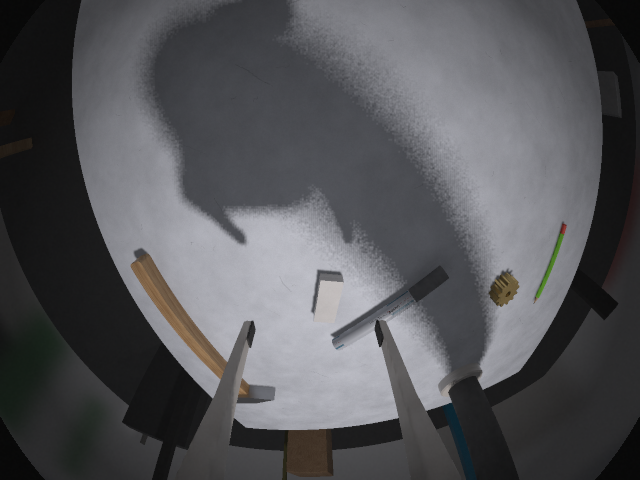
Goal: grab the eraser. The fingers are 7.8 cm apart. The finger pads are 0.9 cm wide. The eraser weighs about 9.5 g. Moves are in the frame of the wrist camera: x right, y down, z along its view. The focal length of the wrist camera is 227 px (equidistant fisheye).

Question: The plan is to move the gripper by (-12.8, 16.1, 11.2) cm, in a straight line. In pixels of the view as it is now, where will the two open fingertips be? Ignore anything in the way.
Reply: (202, 389) and (252, 397)

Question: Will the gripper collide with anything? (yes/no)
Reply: no
